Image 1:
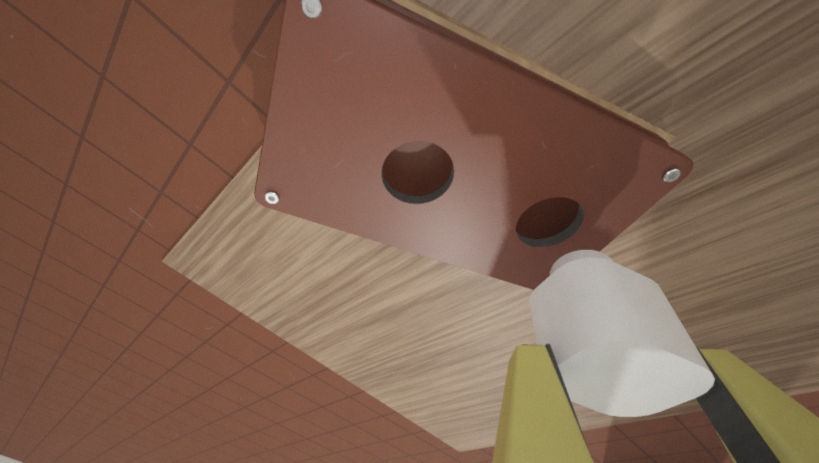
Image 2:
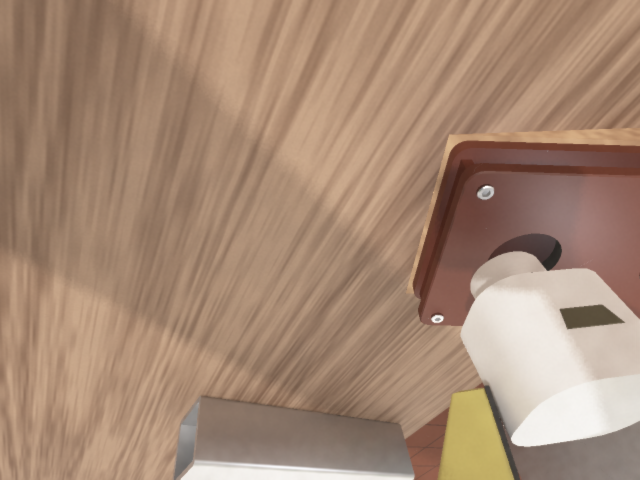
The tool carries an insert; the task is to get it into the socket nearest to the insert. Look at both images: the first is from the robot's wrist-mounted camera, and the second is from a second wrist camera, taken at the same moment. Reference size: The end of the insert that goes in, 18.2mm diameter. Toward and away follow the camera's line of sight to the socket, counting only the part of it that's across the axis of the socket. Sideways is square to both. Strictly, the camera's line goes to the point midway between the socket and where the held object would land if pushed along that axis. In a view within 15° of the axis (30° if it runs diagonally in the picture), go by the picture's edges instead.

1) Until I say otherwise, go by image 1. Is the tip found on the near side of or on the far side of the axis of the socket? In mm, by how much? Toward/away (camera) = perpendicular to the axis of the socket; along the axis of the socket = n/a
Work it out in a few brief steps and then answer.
Image 1: tip at (580, 270), socket at (549, 223)
Image 2: tip at (502, 275), socket at (523, 260)
Let g be the gap along the axis, d the offset away from image 1's camera, and s the offset to the right in image 1
s ≈ 1.7 mm
In image 1 it looks 17.1 mm out along the axis: 0.71 g + 0.7 d - 0.01 s = 17.1
In image 2 it looks 1.7 mm out along the axis: 0.78 g - 0.59 d + 0.22 s = 1.7
Solving: g = 11.4 mm, d = 12.9 mm
Answer: 12.9 mm to the far side
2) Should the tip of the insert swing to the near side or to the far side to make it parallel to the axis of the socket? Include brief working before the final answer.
If it were straight, the insert would be seen about 54° from end-on
It's seen about 47° from end-on
Its rear end leans 54 - 47 = 7° to the near side, so its tip points to the far side
Answer: Near side
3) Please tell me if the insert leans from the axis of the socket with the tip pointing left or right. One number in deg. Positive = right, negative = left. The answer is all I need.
+6
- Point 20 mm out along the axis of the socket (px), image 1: (573, 270)
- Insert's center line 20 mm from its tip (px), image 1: (600, 323)
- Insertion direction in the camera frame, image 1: [0.01, -0.66, 0.75]
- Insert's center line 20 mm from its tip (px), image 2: (547, 340)
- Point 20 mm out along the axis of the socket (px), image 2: (553, 315)
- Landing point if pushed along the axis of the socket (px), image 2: (489, 245)
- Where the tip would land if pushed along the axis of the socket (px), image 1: (567, 245)
